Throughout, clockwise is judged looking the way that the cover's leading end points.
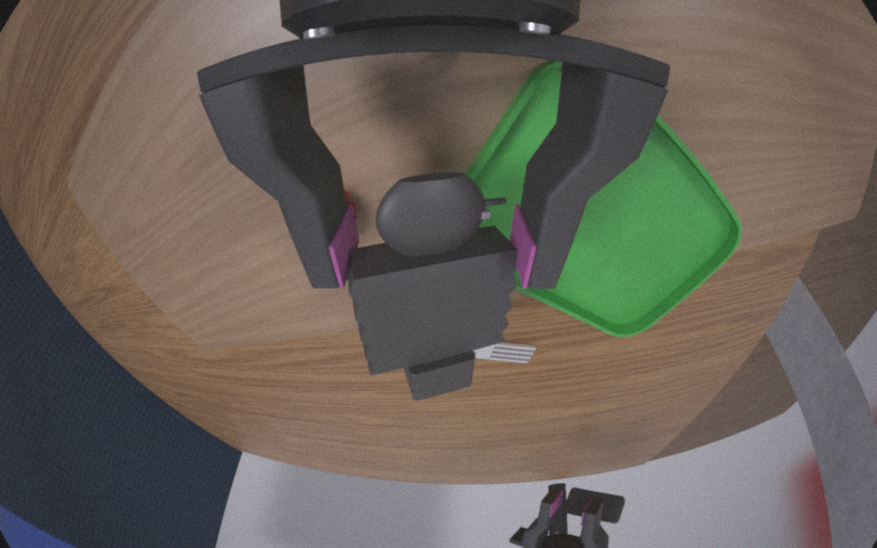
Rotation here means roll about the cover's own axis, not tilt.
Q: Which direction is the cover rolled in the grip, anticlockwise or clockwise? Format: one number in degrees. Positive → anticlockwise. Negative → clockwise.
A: 18
